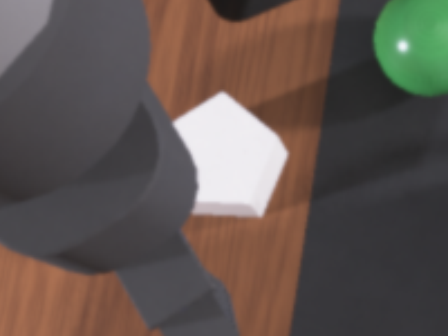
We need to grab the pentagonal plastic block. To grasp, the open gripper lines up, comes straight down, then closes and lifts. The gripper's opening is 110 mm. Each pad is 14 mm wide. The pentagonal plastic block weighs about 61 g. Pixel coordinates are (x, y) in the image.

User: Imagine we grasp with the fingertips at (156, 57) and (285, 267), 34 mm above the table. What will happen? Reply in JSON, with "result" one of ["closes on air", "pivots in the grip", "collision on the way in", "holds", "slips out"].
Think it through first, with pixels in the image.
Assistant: Way in: clear.
The fingers overlap it by 7 mm from their tips.
Width at the pads: 47 mm
Once gripped, the pads press on it head-on.
Weight: about 61 g
Center of mass: (224, 160), 3 mm horizontally from the middle of where it's gripped
The pads can hold that.
Answer: {"result": "holds"}
